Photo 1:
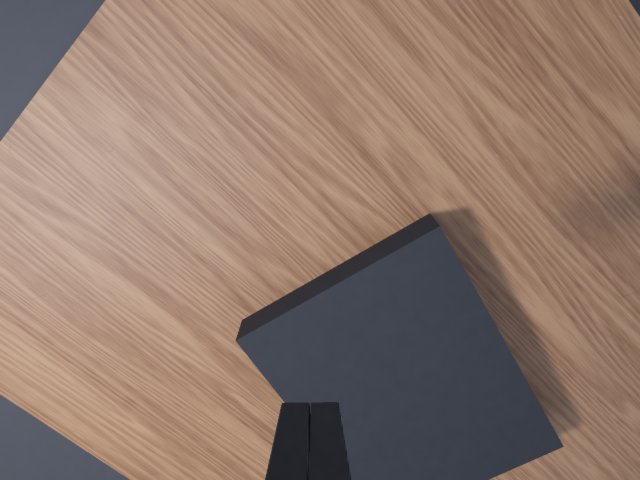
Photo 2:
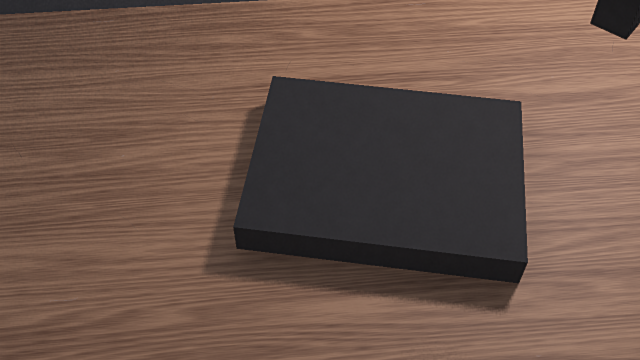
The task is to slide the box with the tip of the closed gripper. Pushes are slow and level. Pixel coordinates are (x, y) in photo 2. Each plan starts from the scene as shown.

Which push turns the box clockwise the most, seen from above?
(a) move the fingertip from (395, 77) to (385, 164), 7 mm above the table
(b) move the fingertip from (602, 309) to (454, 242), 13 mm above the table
(b)
